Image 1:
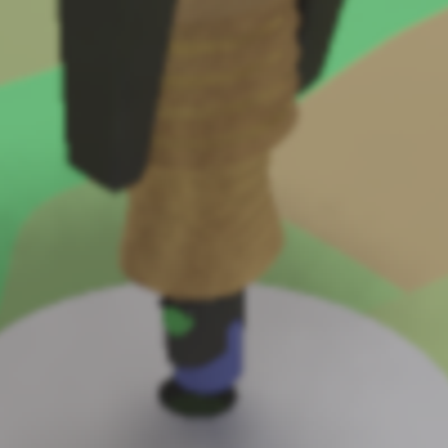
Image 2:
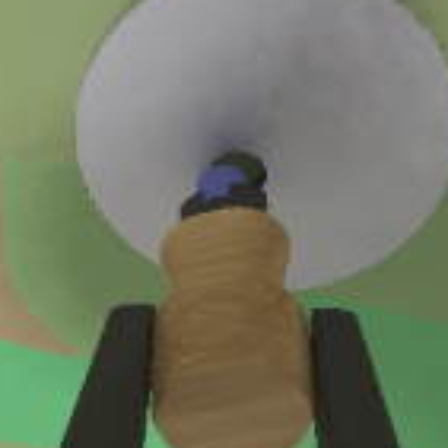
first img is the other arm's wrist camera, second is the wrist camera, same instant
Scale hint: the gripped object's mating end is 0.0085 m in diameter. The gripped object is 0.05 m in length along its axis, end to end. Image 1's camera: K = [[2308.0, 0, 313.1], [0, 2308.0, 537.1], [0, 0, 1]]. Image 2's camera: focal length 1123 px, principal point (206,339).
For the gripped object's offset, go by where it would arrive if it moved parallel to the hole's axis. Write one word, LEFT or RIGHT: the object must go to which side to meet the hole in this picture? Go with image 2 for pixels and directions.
RIGHT
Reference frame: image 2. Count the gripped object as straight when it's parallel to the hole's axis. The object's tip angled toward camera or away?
toward
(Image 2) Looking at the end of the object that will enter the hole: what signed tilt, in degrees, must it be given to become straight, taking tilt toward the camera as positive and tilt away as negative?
-2.9°
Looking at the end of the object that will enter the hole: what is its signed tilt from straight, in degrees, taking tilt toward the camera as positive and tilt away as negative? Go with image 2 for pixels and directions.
2.9°
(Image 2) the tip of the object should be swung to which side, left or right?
right
